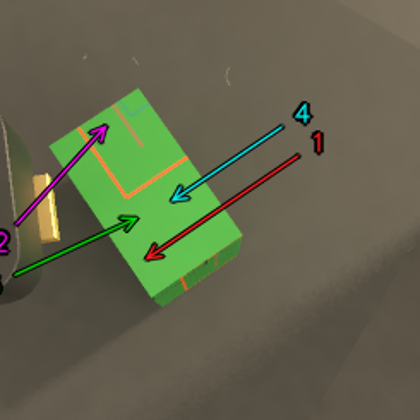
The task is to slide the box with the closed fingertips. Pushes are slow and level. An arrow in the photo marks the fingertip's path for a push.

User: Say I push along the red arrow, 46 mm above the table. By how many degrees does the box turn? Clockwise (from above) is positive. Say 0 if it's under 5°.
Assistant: 54

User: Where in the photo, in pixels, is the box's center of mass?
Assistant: (151, 205)

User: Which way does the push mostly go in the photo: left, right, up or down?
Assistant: left

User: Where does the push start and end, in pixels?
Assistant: From (298, 155) to (147, 258)
